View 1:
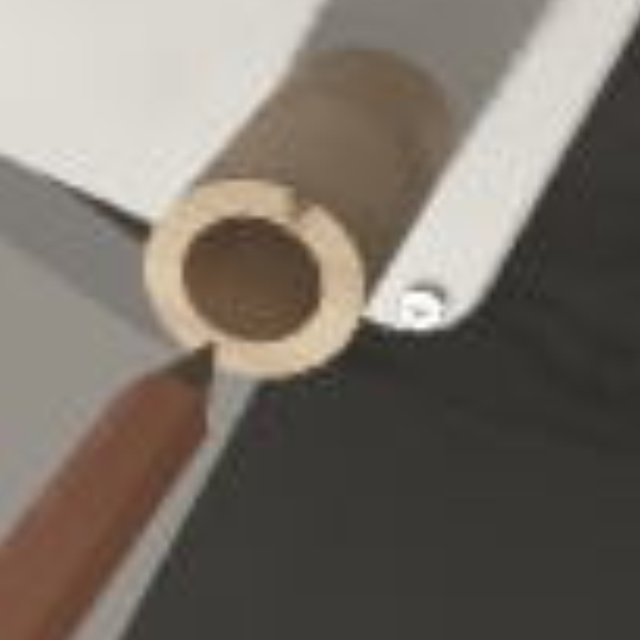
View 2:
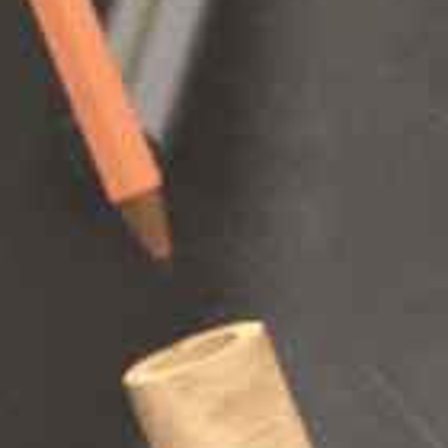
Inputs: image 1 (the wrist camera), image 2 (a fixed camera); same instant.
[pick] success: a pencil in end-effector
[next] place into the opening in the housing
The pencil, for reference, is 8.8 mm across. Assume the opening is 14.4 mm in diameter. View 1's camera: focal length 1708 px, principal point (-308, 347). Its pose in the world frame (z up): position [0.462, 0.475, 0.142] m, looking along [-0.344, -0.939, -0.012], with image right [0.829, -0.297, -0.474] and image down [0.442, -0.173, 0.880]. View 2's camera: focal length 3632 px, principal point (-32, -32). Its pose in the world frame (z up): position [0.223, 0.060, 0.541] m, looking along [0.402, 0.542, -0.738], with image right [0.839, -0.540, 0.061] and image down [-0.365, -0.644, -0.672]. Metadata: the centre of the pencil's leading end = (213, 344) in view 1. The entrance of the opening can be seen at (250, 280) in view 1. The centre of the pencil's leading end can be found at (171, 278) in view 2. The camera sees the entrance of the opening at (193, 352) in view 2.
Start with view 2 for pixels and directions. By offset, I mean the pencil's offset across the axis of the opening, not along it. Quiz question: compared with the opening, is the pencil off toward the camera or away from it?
Toward it

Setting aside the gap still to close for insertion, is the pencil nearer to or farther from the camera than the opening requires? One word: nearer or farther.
nearer
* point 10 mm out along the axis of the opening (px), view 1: (220, 322)
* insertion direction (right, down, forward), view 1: [0.53, -0.44, 0.72]
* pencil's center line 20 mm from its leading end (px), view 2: (121, 153)
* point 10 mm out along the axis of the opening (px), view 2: (168, 290)
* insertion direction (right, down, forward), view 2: [0.37, 0.93, 0.07]
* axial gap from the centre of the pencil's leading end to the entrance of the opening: 1.2 cm
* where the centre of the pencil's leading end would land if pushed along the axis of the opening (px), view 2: (200, 351)
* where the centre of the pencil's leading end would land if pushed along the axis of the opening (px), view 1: (249, 294)

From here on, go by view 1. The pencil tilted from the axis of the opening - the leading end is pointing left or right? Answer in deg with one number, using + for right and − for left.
0
